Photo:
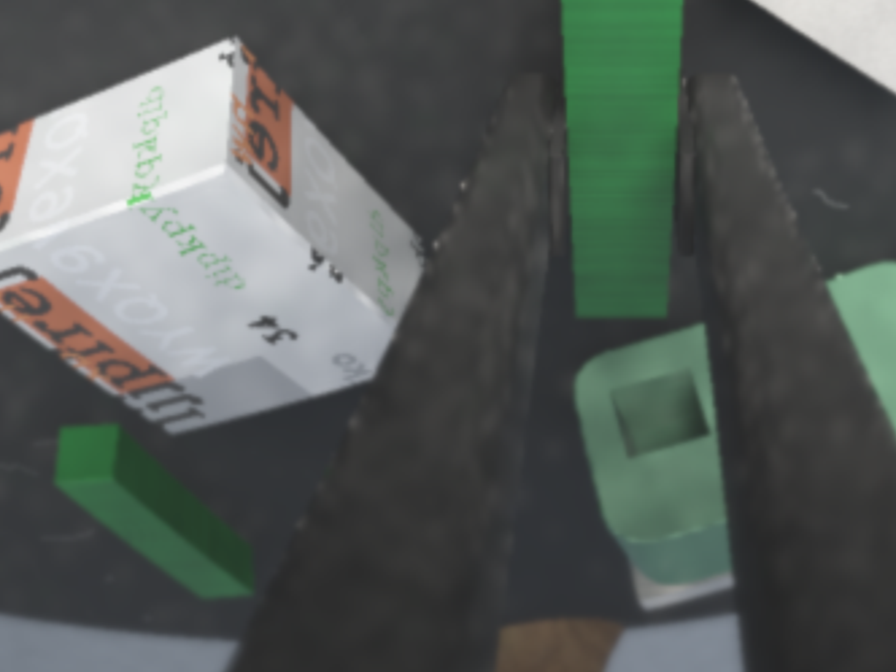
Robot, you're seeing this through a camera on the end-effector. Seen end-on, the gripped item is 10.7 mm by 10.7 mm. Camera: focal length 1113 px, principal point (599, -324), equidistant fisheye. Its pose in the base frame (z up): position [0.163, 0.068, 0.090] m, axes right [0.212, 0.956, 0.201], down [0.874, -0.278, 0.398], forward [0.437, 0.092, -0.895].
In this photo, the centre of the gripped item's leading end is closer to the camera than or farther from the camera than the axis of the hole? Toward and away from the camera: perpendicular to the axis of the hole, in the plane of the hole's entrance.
Farther

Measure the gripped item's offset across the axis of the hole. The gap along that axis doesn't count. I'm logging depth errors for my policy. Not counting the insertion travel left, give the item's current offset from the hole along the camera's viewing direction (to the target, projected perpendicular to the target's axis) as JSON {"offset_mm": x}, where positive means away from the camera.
{"offset_mm": 2.6}

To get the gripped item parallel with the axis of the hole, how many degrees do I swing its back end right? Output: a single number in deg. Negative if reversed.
-12

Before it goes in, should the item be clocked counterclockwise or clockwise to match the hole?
counterclockwise

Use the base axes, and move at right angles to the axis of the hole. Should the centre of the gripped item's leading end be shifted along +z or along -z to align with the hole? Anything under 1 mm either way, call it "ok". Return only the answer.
+z

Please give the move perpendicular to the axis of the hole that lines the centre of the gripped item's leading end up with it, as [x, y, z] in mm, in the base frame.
[0.0, -1.8, 2.8]

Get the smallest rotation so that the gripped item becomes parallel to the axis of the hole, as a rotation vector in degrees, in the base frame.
[0, 0, 12]

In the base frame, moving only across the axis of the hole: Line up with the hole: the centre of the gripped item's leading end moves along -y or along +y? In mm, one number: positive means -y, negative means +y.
1.8

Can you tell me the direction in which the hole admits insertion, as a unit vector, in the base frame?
[1.00, 0.00, 0.00]

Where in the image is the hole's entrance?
(659, 412)

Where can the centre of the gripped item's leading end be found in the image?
(621, 283)

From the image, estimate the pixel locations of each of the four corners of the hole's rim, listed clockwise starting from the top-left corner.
(609, 390), (689, 366), (711, 434), (627, 459)

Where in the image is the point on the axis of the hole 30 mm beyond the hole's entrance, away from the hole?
(616, 315)

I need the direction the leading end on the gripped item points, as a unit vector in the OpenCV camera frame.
[0.01, 0.91, 0.41]

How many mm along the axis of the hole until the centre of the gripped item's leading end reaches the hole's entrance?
32.7 mm

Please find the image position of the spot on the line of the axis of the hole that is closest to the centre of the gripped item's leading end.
(612, 304)

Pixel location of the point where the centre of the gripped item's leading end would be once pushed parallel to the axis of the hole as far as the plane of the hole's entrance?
(666, 393)

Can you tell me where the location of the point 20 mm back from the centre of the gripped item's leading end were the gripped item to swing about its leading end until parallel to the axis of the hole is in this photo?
(585, 191)

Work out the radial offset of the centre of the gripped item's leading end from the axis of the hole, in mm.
3.3
